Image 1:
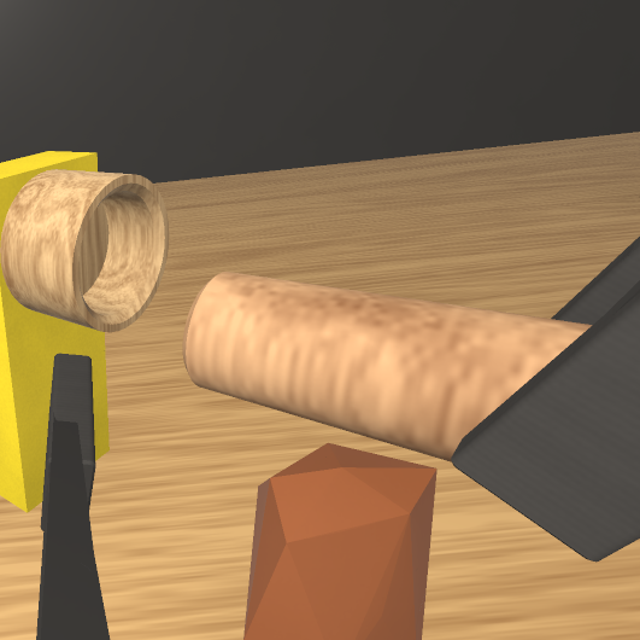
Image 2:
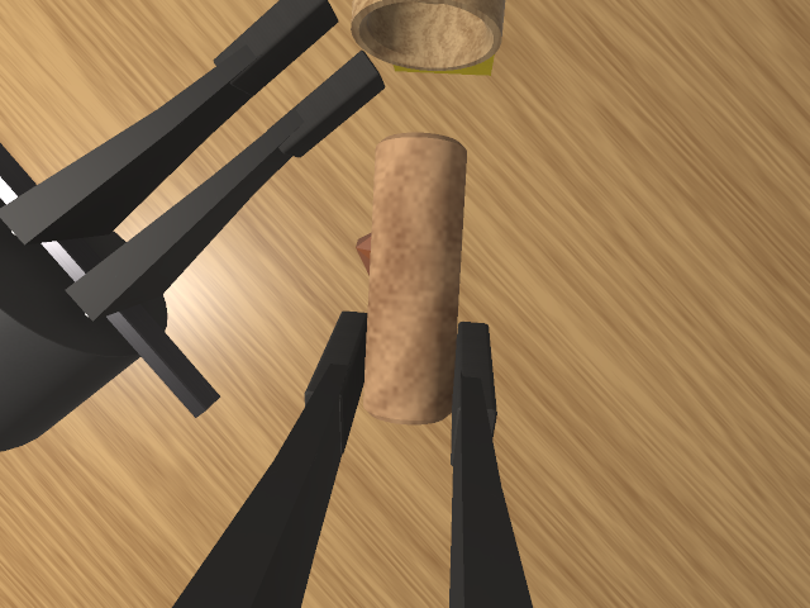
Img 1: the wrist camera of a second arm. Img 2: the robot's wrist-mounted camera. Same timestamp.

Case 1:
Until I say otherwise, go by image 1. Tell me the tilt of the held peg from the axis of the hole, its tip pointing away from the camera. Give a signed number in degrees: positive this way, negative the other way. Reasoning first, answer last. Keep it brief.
Tip at (208, 328)
50 mm back along its center line: (495, 392)
If it were straight, that would be at (492, 402)
The difference has a component of 0.7 px away from the camera
At about 0.67 px/mm, that's 0.7 / 0.67 = 1.0 mm
Its rear end leans asin(1.0 / 50) = 1° that way, so its tip points towards the camera
So: -1
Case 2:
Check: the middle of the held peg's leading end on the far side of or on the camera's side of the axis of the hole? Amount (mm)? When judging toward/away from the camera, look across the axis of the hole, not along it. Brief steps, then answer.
Image 1: tip at (208, 328), hole at (124, 255)
Image 2: tip at (421, 144), hole at (425, 39)
Let g be the gap along the axis, d the offset away from image 1's camera, and s the offset downward in image 1
s ≈ 12.0 mm
In image 1 it looks 21.2 mm out along the axis: 0.82 g + 0.57 d - 0.03 s = 21.2
In image 2 it looks 1.2 mm across the axis (right is positive): 0.94 d - 0.33 s = 1.2
Solving: g = 22.5 mm, d = 5.5 mm
So: 5.5 mm to the far side
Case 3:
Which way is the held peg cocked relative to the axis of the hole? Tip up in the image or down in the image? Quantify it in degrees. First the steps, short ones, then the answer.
Tip at (208, 328)
50 mm back along its center line: (495, 392)
If it were straight, that would be at (492, 402)
The difference has a component of 10.1 px up in the image
At about 6.23 px/mm, that's 10.1 / 6.23 = 1.6 mm
Its rear end leans asin(1.6 / 50) = 2° that way, so its tip points down in the image
So: 2 deg down
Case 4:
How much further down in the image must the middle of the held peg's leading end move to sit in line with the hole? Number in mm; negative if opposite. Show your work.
Tip at (208, 328), hole at (124, 255)
Gap along the axis ≈ 22.5 mm
Pushed straight in, it lands at (125, 307)
Its miss has a component of 49.9 px down in the image
Scale that way ≈ 4.16 px/mm
Offset = 49.9 / 4.16 = 12.0 mm
So: -12.0
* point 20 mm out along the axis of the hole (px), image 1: (200, 269)
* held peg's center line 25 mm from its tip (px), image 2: (416, 233)
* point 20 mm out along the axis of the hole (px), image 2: (419, 120)
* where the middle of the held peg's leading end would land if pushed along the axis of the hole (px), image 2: (428, 62)
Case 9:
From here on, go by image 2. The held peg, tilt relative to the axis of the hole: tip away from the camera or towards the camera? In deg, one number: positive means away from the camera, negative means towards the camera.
+1
